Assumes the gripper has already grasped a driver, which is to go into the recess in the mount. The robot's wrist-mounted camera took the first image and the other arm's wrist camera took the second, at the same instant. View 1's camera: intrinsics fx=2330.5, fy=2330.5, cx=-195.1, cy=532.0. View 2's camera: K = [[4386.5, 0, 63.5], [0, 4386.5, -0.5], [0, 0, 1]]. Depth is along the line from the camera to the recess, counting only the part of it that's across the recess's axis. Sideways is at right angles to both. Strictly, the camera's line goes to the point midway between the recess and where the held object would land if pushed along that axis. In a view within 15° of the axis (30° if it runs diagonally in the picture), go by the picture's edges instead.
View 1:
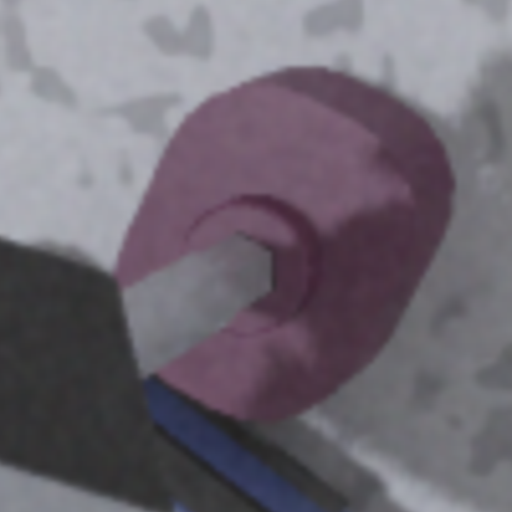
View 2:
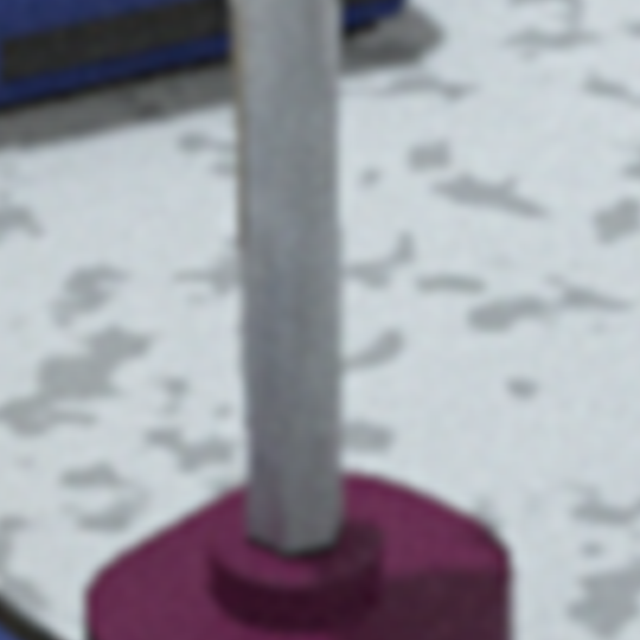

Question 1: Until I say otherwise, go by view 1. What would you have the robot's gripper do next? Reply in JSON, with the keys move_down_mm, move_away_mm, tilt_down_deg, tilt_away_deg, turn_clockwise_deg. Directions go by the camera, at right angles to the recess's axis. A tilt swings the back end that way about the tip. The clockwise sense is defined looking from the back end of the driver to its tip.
{"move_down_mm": 0.0, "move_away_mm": 0.0, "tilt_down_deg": 0, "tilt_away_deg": 0, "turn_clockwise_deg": 0}
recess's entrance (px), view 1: [241, 270]
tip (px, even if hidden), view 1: [240, 270]
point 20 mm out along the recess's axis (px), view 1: [163, 317]
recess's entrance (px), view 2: [295, 532]
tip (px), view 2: [295, 530]
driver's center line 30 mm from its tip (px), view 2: [287, 159]
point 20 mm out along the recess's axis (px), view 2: [291, 289]
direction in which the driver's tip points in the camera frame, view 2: [0.04, 0.90, 0.43]
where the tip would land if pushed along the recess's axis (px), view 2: [295, 532]
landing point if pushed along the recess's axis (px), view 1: [240, 269]
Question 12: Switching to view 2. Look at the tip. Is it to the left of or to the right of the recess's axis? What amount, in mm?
0.0 mm
